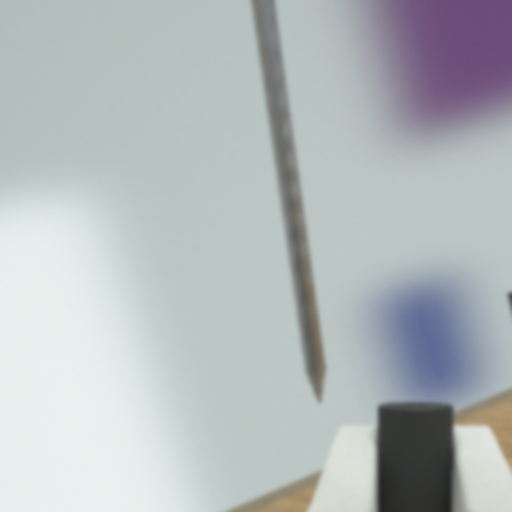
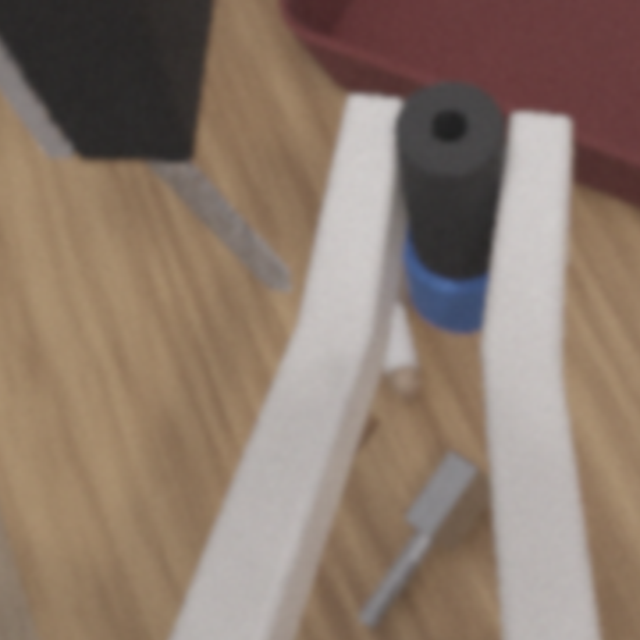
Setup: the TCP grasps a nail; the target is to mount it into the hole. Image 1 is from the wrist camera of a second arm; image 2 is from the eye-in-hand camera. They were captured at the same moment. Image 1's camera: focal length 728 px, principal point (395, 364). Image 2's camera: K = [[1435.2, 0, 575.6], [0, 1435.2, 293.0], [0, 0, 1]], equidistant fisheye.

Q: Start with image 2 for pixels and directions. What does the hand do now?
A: Tilt the nail's tail end 9° right and 5° away from the camera, pivoting on its tip. Move the nail 21.0 mm right and 17.2 mm away from the camera. Then slide it straight in.
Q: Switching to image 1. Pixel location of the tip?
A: (319, 402)
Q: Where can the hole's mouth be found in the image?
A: (415, 404)
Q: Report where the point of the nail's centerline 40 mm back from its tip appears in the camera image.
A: (276, 95)
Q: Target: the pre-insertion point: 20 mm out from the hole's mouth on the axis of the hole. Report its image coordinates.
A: (415, 285)
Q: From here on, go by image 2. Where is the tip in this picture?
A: (288, 289)
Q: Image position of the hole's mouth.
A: (448, 126)
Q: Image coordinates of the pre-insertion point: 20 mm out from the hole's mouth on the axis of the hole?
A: (439, 24)
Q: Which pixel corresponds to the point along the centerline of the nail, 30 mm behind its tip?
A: (189, 184)
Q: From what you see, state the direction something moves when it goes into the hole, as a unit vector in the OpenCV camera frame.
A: [-0.03, 0.42, 0.91]
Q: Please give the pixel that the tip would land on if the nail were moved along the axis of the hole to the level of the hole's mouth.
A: (292, 298)
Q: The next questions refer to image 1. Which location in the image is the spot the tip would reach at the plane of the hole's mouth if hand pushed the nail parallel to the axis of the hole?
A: (319, 419)
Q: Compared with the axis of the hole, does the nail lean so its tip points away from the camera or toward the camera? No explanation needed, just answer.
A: Away
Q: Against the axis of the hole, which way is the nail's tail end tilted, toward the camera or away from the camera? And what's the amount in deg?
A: Toward, 8°
